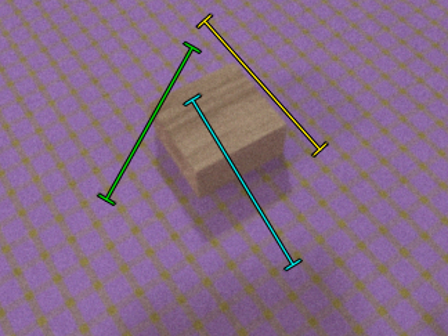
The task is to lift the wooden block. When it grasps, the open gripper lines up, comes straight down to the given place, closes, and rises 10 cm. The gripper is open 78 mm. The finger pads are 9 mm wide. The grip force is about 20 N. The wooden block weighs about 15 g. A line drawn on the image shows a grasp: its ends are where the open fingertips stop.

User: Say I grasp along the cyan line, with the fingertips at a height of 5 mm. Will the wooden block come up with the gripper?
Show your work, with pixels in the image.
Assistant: Open fingertips: (192, 100) and (293, 264)
Way in: clear.
The fingers overlap it by 14 mm from their tips.
Width at the pads: 35 mm
Once gripped, the pads press on it head-on.
Weight: about 15 g
Center of mass: (217, 128), 1 mm horizontally from the middle of where it's gripped
The pads can hold that.
Answer: Yes.
